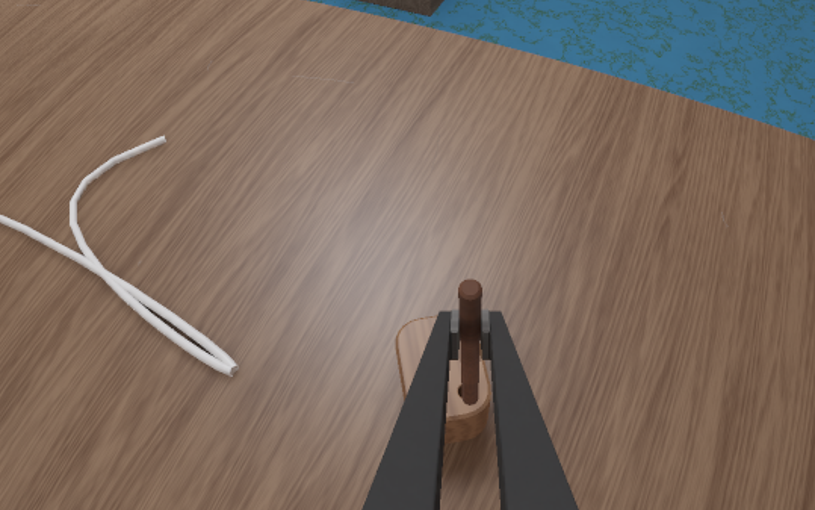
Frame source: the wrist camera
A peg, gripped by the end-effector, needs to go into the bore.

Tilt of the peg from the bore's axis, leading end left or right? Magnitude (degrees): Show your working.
Leading end at (470, 398)
50 mm back along its center line: (470, 332)
If it were straight, that would be at (474, 320)
The difference has a component of 3.7 px left
At about 4.16 px/mm, that's 3.7 / 4.16 = 0.9 mm
Its rear end leans asin(0.9 / 50) = 1° that way, so its leading end points right
=> right, 1°
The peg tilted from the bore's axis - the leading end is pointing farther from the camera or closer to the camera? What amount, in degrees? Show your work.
Leading end at (470, 398)
50 mm back along its center line: (470, 332)
If it were straight, that would be at (474, 320)
The difference has a component of 11.8 px closer to the camera
At about 3.63 px/mm, that's 11.8 / 3.63 = 3.3 mm
Its rear end leans asin(3.3 / 50) = 4° that way, so its leading end points farther from the camera
=> farther, 4°
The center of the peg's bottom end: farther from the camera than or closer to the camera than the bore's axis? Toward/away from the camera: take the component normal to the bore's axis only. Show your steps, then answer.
Leading end at (470, 398), bore at (466, 390)
Gap along the axis ≈ 7.0 mm
Pushed straight in, it lands at (469, 406)
Its miss has a component of 15.3 px closer to the camera
Scale that way ≈ 2.84 px/mm
Offset = 15.3 / 2.84 = 5.4 mm
=> closer
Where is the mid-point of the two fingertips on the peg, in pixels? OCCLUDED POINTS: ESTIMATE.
(470, 322)
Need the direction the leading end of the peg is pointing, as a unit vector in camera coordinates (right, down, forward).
[0.00, 0.60, 0.80]
